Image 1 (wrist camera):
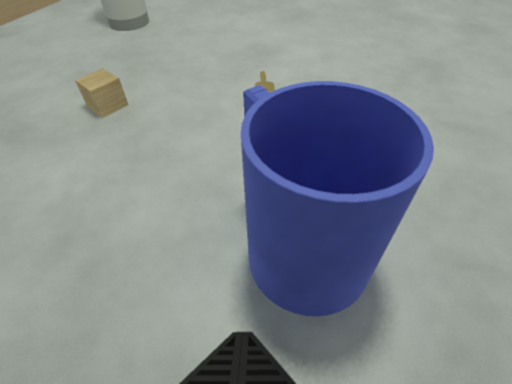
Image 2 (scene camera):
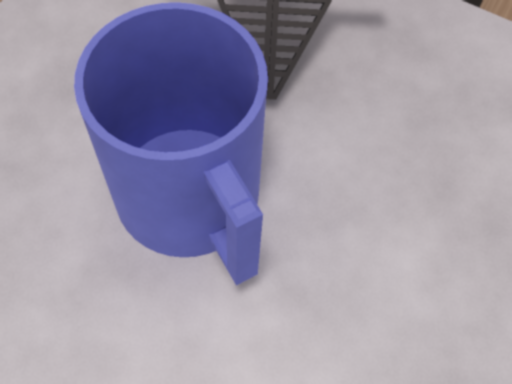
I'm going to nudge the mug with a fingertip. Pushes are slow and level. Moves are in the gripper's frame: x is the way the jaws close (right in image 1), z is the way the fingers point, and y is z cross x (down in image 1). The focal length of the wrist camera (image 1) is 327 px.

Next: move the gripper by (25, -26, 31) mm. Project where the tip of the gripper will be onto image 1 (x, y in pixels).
(285, 271)

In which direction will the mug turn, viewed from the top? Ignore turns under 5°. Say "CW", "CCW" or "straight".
straight
